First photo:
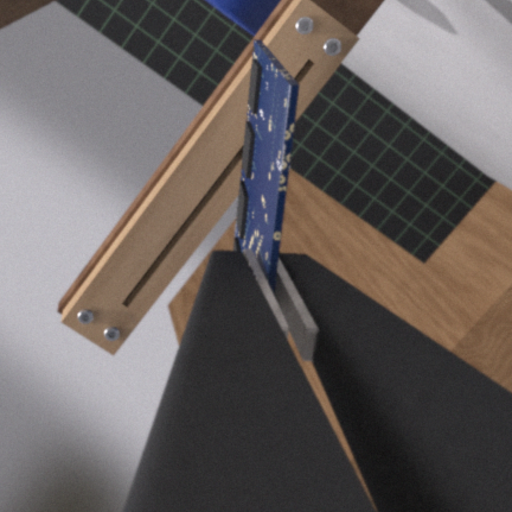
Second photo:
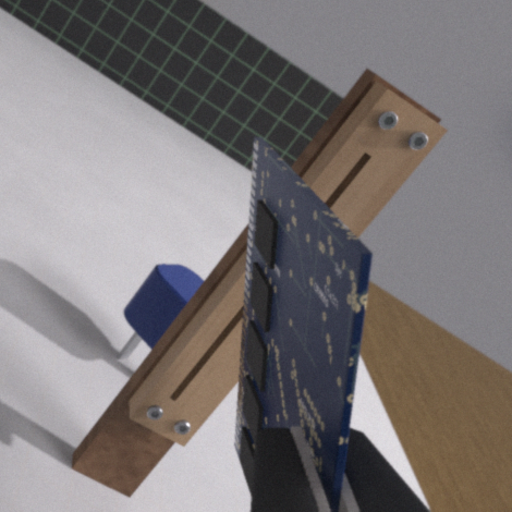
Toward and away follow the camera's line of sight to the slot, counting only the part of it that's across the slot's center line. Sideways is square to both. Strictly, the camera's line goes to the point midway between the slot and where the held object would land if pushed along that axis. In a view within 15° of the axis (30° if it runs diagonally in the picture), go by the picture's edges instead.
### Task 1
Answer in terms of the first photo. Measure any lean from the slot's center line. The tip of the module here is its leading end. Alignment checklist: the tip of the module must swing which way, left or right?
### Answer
left
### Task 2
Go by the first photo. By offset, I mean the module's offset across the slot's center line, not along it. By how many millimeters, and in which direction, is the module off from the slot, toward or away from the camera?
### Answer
3.3 mm away from the camera
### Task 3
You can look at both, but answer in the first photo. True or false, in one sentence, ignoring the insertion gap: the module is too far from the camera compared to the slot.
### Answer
True, it is too far from the camera.
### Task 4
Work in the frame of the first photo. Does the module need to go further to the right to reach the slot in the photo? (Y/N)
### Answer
N
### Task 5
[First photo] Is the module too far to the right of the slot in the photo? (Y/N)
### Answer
Y
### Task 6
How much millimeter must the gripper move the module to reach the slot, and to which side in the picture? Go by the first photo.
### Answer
4.6 mm to the left
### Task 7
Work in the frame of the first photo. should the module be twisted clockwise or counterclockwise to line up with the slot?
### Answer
clockwise
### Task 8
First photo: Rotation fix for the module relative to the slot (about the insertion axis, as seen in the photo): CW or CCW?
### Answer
CW
